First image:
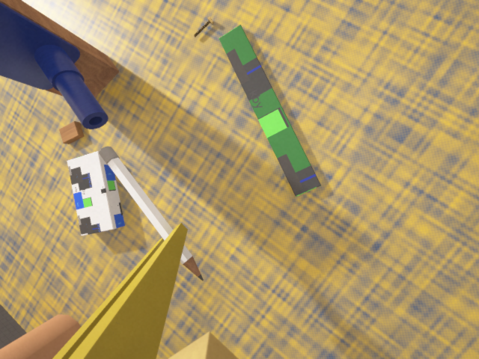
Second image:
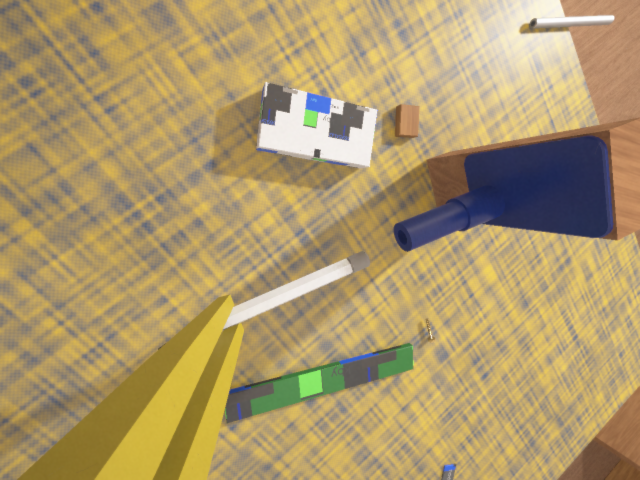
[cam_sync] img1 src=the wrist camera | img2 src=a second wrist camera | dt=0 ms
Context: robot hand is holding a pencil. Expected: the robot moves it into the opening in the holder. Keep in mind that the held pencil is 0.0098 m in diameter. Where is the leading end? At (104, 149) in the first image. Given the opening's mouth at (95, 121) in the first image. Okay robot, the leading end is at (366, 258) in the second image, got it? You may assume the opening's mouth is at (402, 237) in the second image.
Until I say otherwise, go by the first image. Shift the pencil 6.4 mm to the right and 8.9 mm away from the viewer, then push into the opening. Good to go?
No. Swing the pencil's rear end 2° to the left, pivoting on its leading end. Then make that move, and guide it straight in.
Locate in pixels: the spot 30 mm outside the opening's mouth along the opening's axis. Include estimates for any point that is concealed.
(115, 148)
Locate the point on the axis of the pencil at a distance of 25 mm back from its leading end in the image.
(123, 175)
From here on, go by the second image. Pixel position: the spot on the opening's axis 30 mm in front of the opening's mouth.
(361, 253)
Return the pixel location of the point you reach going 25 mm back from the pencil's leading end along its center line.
(328, 274)
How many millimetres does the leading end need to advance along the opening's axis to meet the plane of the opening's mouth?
32.0 mm
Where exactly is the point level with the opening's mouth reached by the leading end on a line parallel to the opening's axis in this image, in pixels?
(412, 239)
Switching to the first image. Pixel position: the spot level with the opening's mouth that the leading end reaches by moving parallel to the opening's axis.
(83, 118)
